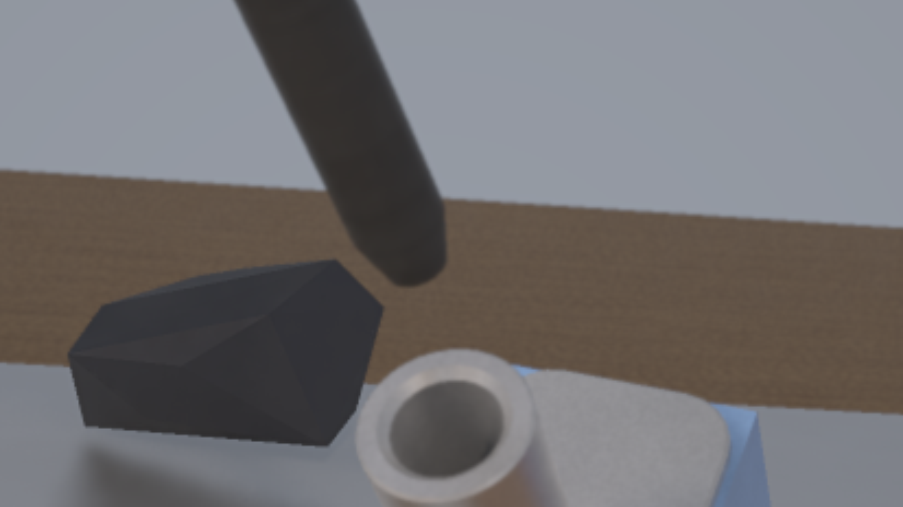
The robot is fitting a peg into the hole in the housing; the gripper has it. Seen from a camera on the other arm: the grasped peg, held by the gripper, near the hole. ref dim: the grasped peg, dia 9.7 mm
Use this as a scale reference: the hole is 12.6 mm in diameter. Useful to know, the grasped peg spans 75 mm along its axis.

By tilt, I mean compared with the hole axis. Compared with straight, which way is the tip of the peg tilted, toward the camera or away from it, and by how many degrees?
Toward the camera, 13°
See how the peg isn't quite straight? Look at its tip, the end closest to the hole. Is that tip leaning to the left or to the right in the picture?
Right
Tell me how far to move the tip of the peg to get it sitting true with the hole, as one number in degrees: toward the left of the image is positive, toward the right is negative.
3°
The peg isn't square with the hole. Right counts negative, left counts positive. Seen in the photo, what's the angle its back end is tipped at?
3°
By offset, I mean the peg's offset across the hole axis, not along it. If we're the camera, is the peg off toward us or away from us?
away from us
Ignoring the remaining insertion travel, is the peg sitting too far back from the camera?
Yes.
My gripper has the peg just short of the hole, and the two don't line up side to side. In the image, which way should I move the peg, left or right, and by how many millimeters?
Left, 3.4 mm
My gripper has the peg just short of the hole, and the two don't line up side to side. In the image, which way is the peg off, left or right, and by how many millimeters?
Right, 3.4 mm
